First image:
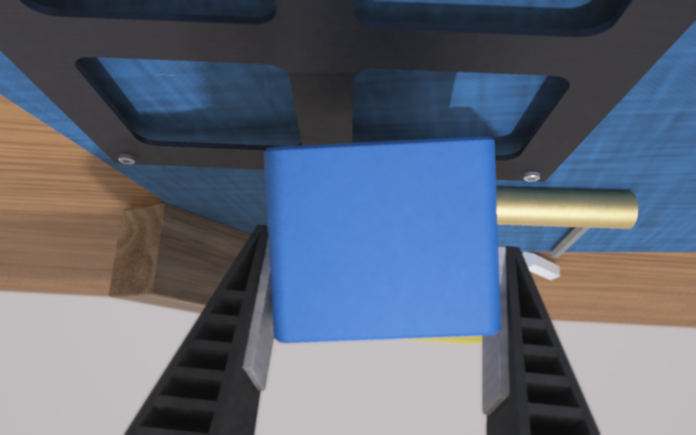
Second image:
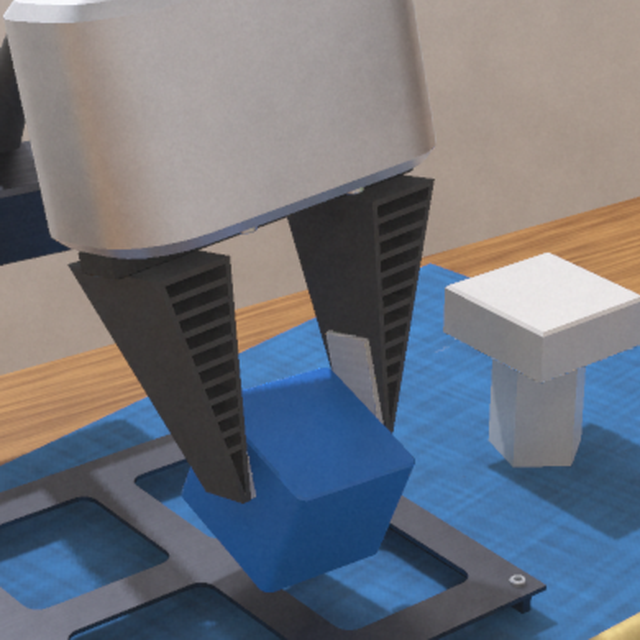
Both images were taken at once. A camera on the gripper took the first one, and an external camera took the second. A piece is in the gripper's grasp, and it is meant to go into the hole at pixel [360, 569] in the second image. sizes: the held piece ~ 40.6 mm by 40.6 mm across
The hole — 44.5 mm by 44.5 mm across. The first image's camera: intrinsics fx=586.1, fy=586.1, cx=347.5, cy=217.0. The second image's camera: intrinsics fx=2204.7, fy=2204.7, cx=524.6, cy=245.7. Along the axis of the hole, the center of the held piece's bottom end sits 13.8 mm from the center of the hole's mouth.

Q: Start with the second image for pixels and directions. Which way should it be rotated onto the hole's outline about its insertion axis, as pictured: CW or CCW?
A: CW
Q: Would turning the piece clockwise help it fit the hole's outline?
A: Yes.
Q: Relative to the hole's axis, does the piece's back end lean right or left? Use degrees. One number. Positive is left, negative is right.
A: -16
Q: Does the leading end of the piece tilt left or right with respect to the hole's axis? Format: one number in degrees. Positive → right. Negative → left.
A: -16
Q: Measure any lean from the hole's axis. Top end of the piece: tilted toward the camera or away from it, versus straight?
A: Toward
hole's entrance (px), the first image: (446, 121)
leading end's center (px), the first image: (376, 149)
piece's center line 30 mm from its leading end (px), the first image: (383, 293)
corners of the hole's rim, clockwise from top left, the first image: (353, 67), (577, 76), (515, 161), (352, 154)
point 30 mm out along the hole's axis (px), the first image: (447, 245)
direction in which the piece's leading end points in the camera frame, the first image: [-0.05, -1.00, -0.05]
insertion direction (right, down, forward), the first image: [0.05, -0.96, 0.28]
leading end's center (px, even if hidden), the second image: (279, 524)
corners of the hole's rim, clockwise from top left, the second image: (245, 562), (372, 511), (475, 577), (346, 634)
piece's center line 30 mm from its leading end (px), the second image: (311, 442)
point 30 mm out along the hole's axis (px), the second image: (362, 473)
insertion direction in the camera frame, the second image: [-0.05, 0.92, 0.40]
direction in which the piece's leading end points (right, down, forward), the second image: [-0.33, 0.78, 0.53]
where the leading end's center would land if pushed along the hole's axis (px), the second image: (279, 568)
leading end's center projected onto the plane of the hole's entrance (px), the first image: (378, 89)
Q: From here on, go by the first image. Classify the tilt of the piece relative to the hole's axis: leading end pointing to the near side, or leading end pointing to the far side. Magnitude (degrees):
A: near side, 20 degrees
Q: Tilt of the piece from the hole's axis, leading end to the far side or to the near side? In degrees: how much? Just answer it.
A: near side, 20 degrees
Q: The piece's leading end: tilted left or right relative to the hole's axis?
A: left
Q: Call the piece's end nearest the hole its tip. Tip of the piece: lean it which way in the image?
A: Right
